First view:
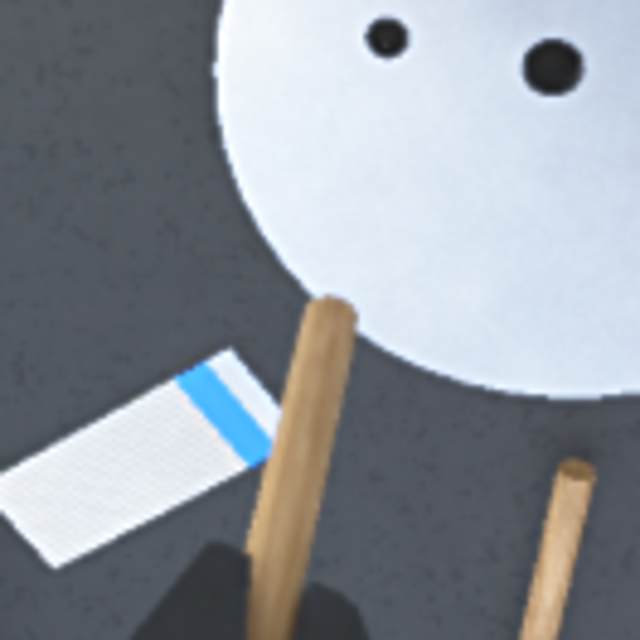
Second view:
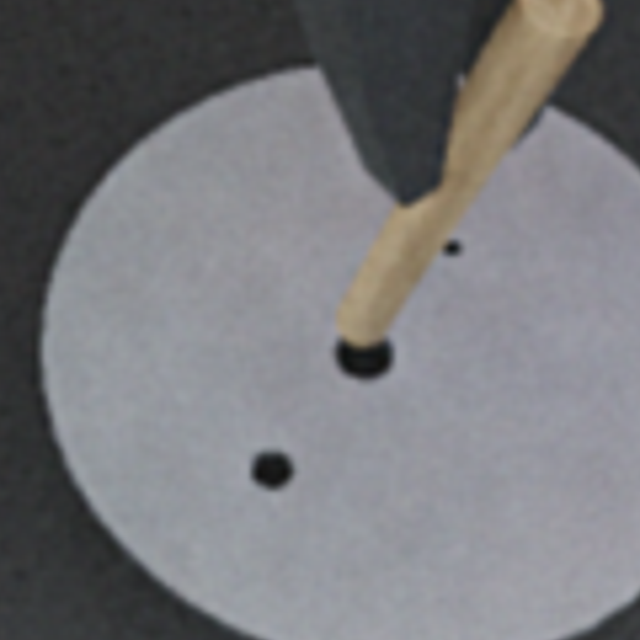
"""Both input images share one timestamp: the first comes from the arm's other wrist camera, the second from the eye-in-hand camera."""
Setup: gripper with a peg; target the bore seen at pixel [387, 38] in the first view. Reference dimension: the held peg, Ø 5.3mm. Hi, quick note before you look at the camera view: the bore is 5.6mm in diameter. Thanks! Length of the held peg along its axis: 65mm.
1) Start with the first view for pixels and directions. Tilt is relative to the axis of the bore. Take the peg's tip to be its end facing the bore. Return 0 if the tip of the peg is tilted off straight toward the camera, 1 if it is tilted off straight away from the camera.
0
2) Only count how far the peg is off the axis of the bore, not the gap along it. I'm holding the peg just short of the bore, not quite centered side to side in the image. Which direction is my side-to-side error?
Leftward.
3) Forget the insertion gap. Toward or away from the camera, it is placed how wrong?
Too far away from the camera
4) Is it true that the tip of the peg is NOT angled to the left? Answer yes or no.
yes
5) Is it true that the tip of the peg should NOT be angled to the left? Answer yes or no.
no
